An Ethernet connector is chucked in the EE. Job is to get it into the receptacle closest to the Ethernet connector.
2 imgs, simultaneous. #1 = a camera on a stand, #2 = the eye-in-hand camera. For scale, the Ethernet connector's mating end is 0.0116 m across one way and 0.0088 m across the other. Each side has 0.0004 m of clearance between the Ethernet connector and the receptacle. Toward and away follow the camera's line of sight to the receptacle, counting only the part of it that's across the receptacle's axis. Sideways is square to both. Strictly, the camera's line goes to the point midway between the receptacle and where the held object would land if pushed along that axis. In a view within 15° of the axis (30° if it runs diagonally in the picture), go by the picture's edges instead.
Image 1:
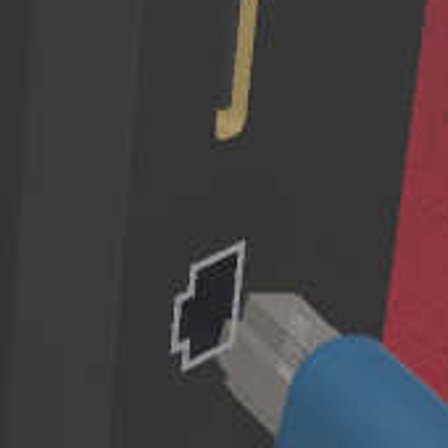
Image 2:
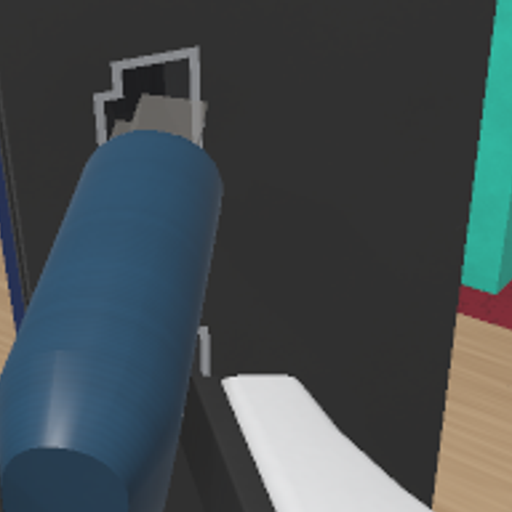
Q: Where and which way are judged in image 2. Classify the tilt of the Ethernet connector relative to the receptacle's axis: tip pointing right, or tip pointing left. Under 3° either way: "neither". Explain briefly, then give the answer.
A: Tip at (166, 147)
50 mm back along its center line: (77, 457)
If it were straight, that would be at (322, 467)
The difference has a component of 213.2 px left
At about 14.69 px/mm, that's 213.2 / 14.69 = 14.5 mm
Its back end leans asin(14.5 / 50) = 17° that way, so its tip points right
Answer: right
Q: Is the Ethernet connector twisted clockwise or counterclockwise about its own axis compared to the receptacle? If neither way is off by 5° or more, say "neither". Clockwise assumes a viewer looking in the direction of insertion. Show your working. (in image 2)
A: Across its tip, its midline runs from (124, 141) to (209, 153)
Matched to the receptacle, that would run from (124, 148) to (209, 146)
So it's rolled about 11° clockwise
Answer: clockwise
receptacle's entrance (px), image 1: (213, 306)
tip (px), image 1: (259, 338)
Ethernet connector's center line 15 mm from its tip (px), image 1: (329, 407)
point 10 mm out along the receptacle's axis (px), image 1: (277, 343)
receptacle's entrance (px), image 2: (158, 115)
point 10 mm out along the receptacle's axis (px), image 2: (177, 154)
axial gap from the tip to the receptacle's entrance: 7.9 mm
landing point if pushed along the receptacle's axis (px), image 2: (151, 117)
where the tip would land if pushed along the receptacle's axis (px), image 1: (208, 308)
